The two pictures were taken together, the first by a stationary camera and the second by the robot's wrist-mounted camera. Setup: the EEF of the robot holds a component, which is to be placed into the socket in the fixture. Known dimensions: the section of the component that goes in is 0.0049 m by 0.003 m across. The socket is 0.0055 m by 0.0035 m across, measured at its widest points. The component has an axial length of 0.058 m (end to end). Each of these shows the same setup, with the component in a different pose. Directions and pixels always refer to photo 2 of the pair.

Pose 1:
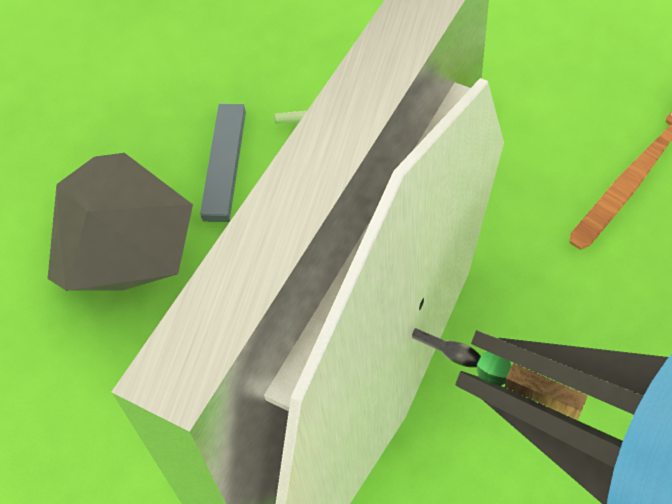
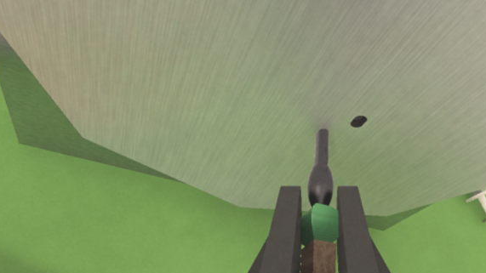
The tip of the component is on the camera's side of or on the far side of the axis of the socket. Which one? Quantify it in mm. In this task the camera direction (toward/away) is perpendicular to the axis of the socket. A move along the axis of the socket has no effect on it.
5 mm to the far side
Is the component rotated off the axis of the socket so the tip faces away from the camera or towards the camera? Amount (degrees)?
0 degrees
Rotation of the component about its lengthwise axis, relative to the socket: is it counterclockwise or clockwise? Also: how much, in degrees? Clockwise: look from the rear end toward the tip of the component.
3 degrees counterclockwise
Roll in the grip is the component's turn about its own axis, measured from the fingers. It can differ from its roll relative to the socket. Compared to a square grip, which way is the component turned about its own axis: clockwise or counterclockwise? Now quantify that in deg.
25 degrees clockwise

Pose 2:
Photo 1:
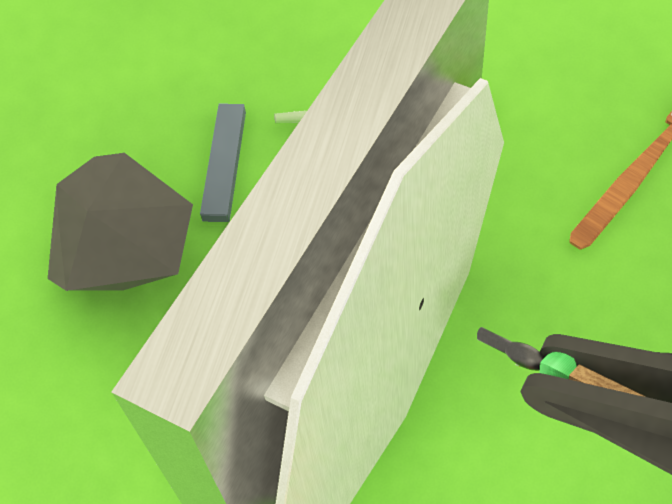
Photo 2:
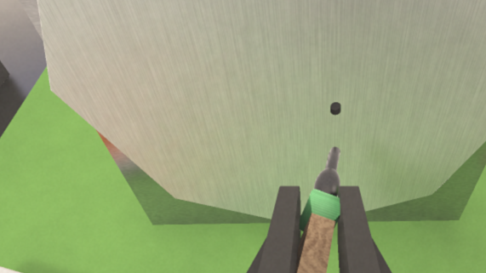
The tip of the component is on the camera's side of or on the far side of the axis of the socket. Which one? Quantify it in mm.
0 mm
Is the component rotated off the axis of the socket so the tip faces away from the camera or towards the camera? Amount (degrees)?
14 degrees away
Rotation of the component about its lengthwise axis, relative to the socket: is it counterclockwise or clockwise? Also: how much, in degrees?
18 degrees clockwise
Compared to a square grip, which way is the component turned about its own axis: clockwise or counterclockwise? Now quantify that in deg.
19 degrees clockwise

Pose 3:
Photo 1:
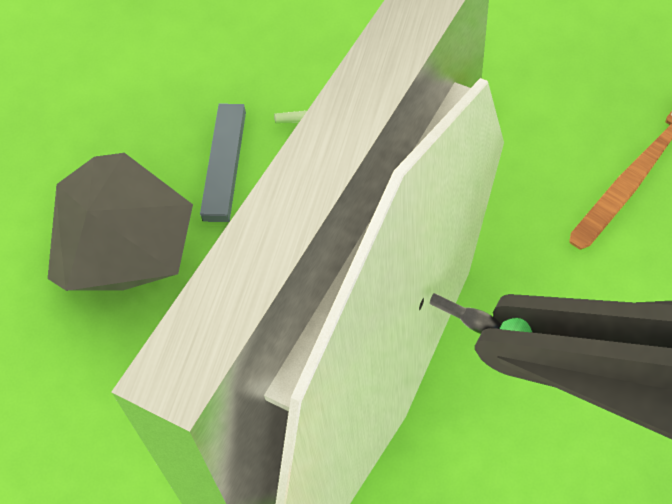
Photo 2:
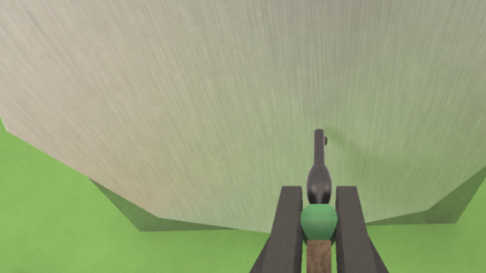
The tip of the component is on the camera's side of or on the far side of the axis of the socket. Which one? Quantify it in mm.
8 mm to the camera's side
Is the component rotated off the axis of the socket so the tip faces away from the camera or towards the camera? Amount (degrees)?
3 degrees towards
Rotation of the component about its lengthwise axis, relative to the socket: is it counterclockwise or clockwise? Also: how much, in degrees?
0 degrees
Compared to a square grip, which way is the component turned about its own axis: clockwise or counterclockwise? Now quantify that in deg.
1 degree counterclockwise
